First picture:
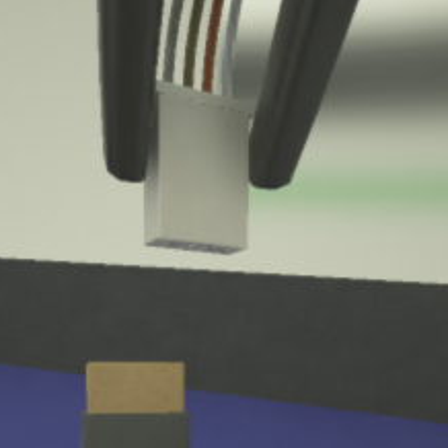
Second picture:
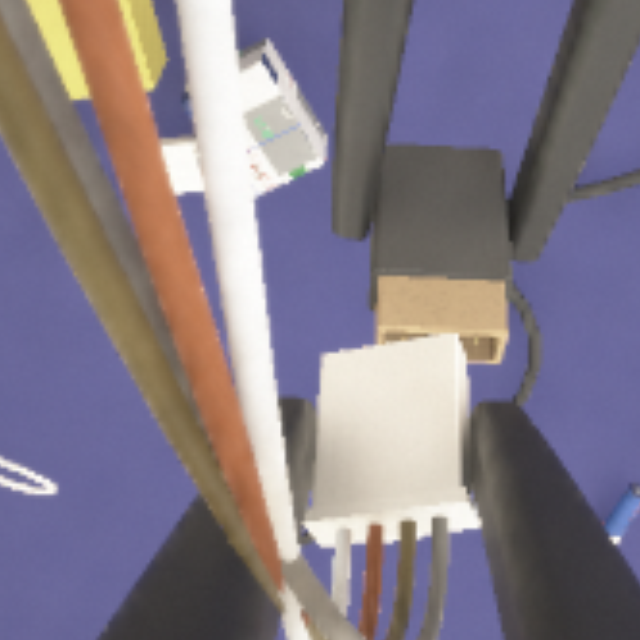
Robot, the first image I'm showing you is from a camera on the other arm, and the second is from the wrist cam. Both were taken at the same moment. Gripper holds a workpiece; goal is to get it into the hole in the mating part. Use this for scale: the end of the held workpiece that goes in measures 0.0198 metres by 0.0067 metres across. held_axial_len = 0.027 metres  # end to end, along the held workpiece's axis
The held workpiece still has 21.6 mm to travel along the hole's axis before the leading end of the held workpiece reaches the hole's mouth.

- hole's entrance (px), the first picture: (134, 363)
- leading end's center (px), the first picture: (196, 247)
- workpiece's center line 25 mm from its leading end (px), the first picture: (197, 110)
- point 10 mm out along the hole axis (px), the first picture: (133, 321)
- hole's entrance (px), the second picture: (440, 346)
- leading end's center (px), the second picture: (394, 355)
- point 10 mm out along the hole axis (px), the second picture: (441, 393)
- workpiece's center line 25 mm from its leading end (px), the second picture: (391, 513)
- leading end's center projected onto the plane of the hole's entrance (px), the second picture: (395, 244)
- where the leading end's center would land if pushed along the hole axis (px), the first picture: (195, 361)
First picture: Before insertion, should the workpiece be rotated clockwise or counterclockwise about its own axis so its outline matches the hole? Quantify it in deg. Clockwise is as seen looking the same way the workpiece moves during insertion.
clockwise, 20 deg
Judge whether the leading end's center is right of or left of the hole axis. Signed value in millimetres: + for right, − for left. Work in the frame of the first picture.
13.3
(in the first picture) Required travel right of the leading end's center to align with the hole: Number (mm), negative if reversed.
-13.3
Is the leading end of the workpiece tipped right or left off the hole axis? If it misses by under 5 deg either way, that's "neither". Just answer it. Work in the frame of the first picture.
neither
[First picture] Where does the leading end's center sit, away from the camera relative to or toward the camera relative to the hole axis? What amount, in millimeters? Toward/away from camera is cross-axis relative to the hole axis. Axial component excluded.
toward, 24.1 mm
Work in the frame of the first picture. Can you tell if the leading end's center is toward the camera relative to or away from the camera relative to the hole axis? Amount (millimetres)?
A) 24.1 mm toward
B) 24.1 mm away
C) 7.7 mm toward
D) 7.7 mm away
A
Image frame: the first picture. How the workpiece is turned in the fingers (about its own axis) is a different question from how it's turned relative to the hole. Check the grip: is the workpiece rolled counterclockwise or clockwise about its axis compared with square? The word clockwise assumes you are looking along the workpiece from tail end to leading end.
counterclockwise
